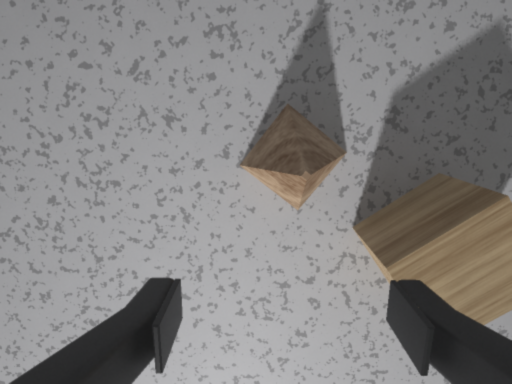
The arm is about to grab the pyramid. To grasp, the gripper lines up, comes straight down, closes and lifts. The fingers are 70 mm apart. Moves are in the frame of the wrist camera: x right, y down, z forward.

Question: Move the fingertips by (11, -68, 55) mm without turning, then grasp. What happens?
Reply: It slips out as the fingers close.

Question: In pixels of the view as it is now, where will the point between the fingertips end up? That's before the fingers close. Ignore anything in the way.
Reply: (297, 130)

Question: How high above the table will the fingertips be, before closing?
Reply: 20 mm

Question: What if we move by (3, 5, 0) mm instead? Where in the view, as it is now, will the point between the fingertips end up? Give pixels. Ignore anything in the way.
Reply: (294, 314)

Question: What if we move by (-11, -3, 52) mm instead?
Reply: (252, 259)
